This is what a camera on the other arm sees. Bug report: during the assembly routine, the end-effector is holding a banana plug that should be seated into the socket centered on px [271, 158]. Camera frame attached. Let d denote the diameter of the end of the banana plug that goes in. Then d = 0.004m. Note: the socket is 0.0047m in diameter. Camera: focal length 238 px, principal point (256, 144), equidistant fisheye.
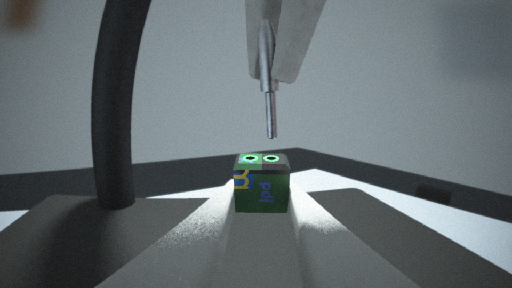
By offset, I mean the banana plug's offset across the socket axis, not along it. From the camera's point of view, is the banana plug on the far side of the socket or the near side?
The near side
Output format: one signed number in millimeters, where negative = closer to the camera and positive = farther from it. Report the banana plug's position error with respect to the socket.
-20.7
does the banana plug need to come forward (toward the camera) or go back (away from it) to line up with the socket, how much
back, 20.7 mm
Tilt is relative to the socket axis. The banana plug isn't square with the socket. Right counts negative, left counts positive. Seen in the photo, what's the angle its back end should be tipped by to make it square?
-3.9°
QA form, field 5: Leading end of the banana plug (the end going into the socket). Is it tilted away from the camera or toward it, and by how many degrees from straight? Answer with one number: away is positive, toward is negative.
-4.1°
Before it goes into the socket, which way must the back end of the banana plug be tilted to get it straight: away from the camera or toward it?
The back end must be tilted 4.1° toward the camera.
